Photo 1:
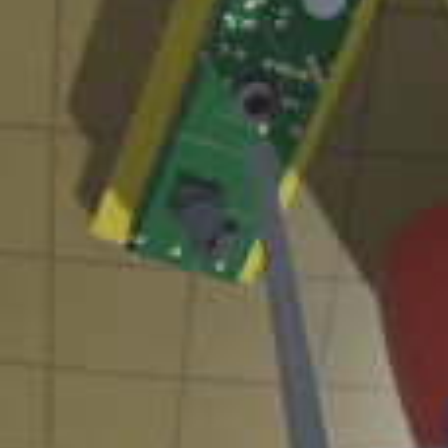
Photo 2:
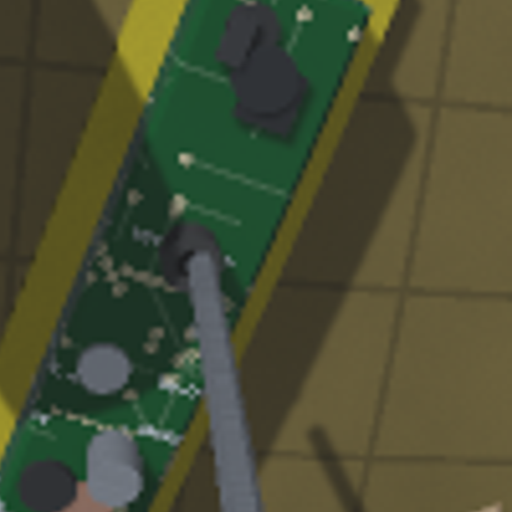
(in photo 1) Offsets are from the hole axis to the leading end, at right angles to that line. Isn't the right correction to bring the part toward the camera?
Yes

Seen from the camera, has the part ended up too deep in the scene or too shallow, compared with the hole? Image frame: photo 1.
Too deep

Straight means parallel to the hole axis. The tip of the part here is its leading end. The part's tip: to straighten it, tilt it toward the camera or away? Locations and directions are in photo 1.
Toward, by 2°.
